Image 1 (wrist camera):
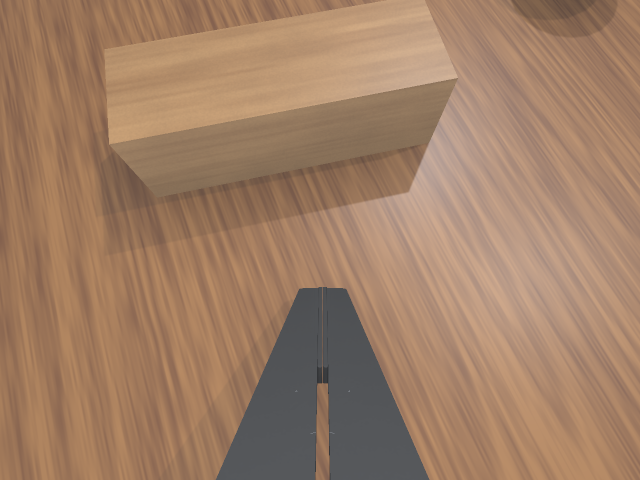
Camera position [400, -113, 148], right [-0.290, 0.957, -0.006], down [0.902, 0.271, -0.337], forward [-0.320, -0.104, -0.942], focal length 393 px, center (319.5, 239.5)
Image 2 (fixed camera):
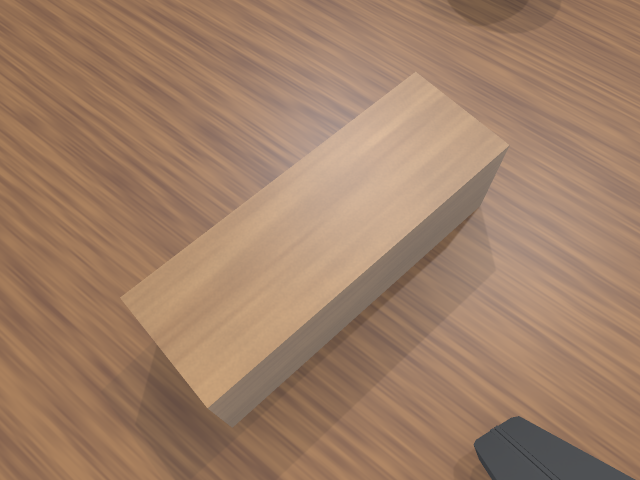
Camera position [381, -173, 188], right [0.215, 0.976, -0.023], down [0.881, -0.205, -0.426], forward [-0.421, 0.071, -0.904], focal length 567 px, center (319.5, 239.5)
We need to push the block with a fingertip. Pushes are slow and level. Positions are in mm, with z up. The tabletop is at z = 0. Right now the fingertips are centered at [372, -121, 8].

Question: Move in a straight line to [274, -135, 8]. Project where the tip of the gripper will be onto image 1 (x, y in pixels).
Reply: [355, 74]

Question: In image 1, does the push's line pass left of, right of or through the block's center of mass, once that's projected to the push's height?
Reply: Right of it

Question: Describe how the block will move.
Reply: It slides, and turns counterclockwise by about 35° (seen from above).
